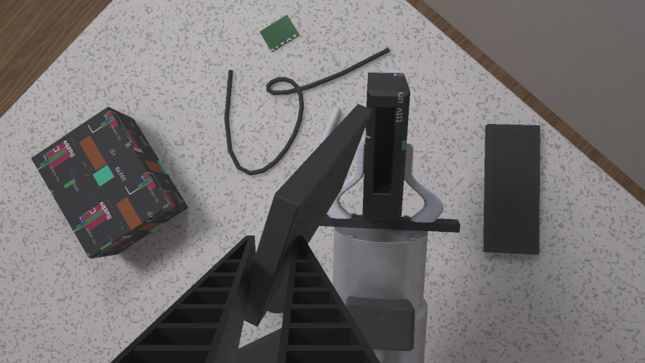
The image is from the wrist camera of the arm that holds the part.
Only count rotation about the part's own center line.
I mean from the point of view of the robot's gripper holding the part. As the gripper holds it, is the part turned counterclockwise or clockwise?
clockwise
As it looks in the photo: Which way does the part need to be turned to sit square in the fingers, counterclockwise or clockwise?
counterclockwise
